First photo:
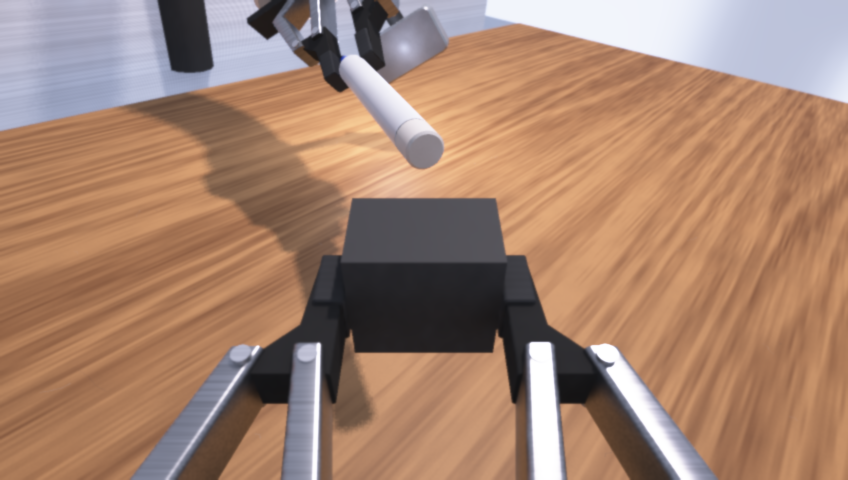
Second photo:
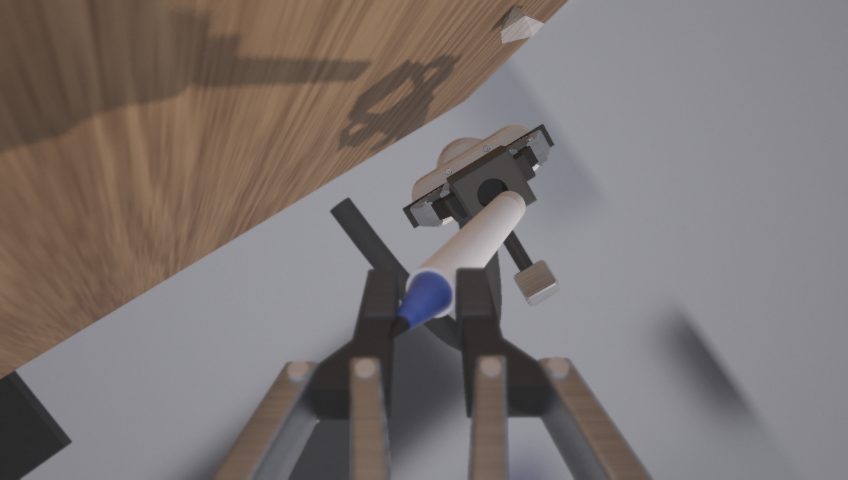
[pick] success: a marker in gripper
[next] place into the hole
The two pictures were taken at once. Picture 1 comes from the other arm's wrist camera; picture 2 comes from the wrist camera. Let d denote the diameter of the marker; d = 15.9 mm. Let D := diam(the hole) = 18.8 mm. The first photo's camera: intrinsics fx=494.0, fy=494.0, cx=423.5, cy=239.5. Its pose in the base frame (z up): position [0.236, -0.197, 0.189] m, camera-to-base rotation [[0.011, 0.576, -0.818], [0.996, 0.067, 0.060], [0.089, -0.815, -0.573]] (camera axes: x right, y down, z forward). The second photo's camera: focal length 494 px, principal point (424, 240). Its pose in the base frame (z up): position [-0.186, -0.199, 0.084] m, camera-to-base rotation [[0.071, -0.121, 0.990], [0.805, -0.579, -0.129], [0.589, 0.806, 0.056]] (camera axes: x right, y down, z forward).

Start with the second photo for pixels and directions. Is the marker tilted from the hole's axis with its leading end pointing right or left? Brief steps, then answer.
Leading end at (509, 206)
50 mm back along its center line: (484, 233)
If it were straight, that would be at (531, 224)
The difference has a component of 44.4 px left
At about 2.47 px/mm, that's 44.4 / 2.47 = 18.0 mm
Its back end leans asin(18.0 / 50) = 21° that way, so its leading end points right
So: Right
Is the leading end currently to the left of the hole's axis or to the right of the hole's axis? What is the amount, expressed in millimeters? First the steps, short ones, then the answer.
Leading end at (509, 206), hole at (492, 194)
Gap along the axis ≈ 48.7 mm
Pushed straight in, it lands at (496, 194)
Its miss has a component of 3.1 px right
Scale that way ≈ 1.68 px/mm
Offset = 3.1 / 1.68 = 1.8 mm
So: Right, 1.8 mm
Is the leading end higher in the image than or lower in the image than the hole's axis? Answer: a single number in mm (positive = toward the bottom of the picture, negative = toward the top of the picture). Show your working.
Leading end at (509, 206), hole at (492, 194)
Gap along the axis ≈ 48.7 mm
Pushed straight in, it lands at (496, 194)
Its miss has a component of 0.1 px toward the bottom of the picture
Scale that way ≈ 1.68 px/mm
Offset = 0.1 / 1.68 = 0.1 mm
So: 0.1
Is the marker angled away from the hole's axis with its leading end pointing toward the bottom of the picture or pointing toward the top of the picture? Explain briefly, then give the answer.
Leading end at (509, 206)
50 mm back along its center line: (484, 233)
If it were straight, that would be at (531, 224)
The difference has a component of 10.7 px toward the bottom of the picture
At about 2.43 px/mm, that's 10.7 / 2.43 = 4.4 mm
Its back end leans asin(4.4 / 50) = 5° that way, so its leading end points toward the top of the picture
So: Up
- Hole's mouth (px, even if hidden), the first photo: (421, 238)
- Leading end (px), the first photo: (425, 151)
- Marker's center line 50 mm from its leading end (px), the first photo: (387, 107)
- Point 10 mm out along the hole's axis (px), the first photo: (421, 218)
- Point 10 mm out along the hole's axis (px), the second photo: (495, 196)
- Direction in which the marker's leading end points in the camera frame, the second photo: [0.36, -0.29, 0.89]
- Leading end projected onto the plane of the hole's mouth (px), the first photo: (426, 236)
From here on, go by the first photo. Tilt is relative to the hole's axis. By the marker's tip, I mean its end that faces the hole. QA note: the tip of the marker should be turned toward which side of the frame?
Left
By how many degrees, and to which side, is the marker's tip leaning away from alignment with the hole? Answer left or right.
21 degrees, right
